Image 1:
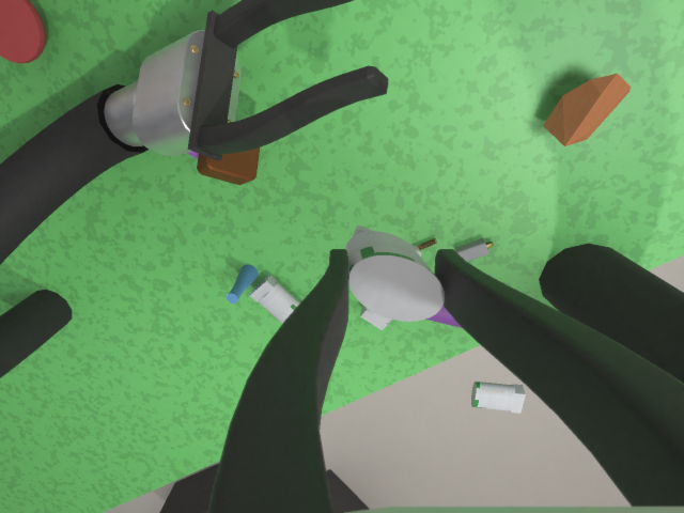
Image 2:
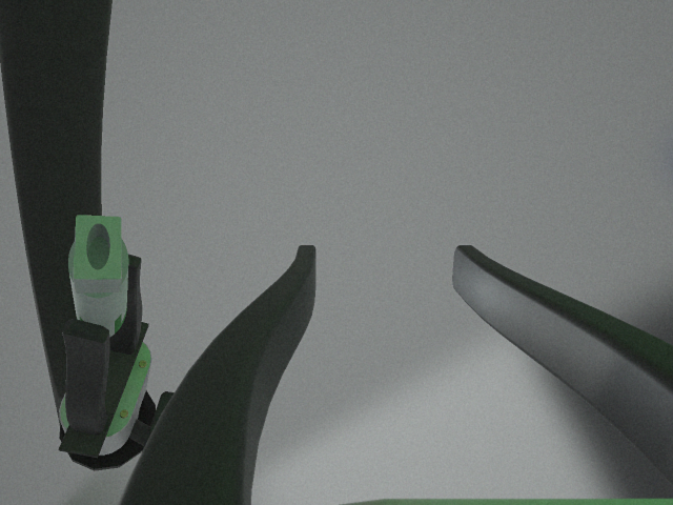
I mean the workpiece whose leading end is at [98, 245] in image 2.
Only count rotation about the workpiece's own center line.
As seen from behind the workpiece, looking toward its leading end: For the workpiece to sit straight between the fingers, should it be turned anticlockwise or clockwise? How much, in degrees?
20° anticlockwise
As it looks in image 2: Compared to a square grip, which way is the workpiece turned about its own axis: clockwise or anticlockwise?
anticlockwise
